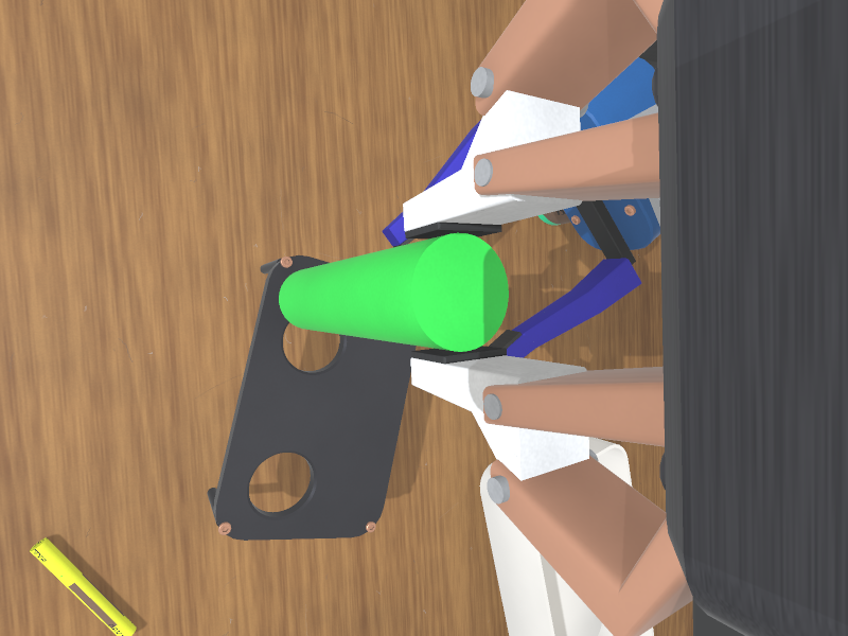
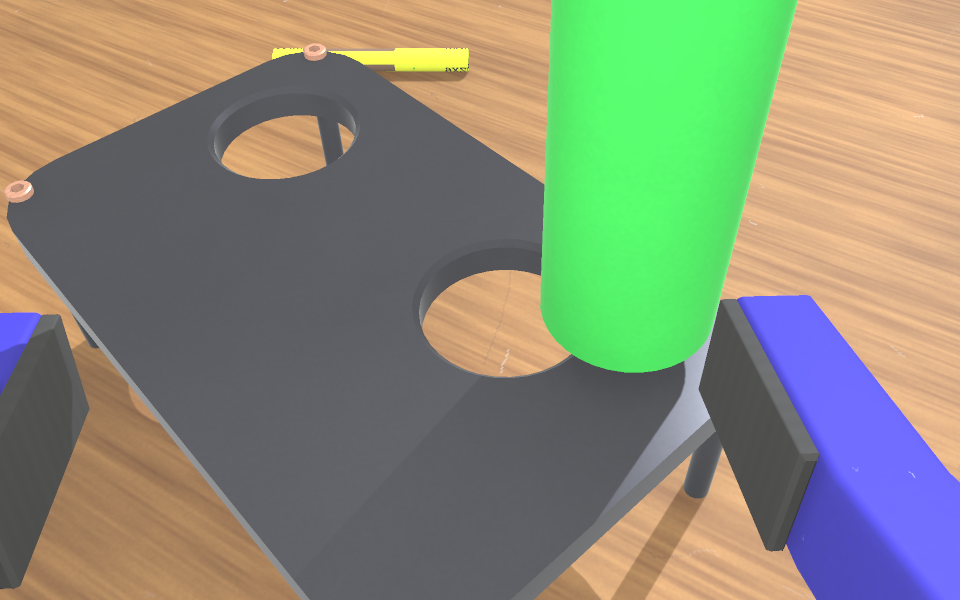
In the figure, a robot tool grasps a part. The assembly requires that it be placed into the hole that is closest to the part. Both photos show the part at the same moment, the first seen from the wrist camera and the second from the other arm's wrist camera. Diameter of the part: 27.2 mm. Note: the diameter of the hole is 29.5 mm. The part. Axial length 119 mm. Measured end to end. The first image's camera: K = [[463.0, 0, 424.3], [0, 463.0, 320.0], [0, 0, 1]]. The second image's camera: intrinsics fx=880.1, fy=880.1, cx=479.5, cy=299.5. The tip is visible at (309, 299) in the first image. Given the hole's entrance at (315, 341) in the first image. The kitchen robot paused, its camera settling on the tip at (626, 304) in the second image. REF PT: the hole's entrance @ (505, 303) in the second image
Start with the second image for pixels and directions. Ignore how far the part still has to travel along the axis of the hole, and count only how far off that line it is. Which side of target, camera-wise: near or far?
Near.
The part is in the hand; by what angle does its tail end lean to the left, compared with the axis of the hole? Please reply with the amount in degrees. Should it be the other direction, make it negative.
0
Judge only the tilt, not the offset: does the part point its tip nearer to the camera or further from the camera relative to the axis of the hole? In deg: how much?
0 deg
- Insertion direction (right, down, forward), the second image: [0.02, 0.67, 0.74]
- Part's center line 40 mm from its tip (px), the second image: (657, 87)
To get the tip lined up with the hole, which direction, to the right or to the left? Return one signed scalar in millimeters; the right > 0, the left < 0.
-20
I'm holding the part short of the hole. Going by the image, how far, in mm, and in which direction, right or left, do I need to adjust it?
20 mm, left
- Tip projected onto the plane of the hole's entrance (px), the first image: (304, 299)
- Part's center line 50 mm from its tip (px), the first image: (350, 297)
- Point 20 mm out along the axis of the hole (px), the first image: (329, 344)
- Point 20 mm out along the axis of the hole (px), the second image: (504, 216)
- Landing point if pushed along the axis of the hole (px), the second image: (621, 334)
